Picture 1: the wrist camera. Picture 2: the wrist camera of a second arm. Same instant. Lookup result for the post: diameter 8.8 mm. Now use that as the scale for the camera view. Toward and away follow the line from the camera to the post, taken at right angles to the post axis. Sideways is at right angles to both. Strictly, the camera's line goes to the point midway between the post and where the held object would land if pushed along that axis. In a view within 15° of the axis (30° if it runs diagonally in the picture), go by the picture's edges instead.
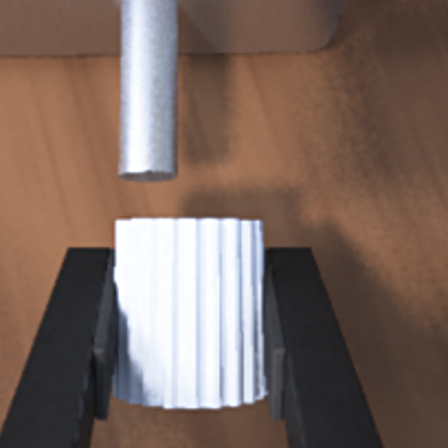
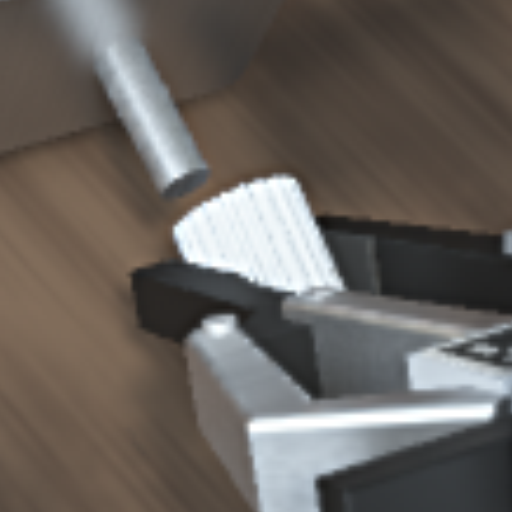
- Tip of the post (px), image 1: [148, 176]
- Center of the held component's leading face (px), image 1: [189, 221]
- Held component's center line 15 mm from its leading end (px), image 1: [189, 331]
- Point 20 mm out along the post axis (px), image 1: [147, 320]
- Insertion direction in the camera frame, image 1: [-0.01, -0.93, 0.37]
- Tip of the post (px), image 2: [185, 184]
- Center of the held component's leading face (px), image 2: [234, 207]
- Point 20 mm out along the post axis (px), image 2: [237, 284]
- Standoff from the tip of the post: 6.5 mm
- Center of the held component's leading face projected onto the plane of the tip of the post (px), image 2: [217, 175]
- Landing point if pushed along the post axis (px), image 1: [189, 176]
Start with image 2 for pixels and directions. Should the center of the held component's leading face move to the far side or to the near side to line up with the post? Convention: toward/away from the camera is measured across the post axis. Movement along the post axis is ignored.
Near side
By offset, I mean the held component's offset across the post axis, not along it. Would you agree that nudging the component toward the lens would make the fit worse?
No
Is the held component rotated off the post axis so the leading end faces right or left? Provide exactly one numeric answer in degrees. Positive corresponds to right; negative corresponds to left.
3.9
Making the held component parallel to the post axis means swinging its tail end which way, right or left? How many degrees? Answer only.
3.9° right
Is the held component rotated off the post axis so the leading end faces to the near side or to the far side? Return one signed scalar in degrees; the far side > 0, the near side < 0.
-5.6
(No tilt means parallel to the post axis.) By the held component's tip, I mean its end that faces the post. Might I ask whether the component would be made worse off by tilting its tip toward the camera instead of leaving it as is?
Yes
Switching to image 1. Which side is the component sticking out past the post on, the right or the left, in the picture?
right
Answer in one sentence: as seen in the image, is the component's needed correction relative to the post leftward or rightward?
Its needed correction is leftward.
